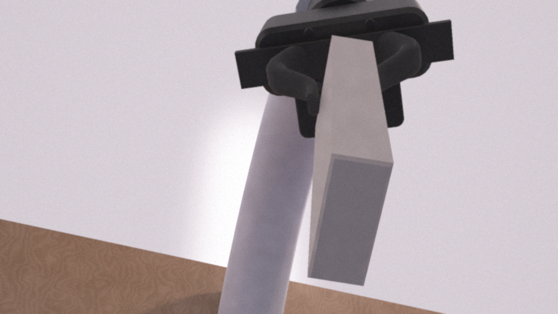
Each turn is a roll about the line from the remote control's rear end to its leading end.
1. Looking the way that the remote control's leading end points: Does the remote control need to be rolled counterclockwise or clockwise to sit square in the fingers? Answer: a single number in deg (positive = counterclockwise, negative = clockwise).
-18

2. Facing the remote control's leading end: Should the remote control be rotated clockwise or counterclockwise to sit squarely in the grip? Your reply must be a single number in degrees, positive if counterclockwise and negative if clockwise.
18

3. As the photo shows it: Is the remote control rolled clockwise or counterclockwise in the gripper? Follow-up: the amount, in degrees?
clockwise, 18 deg
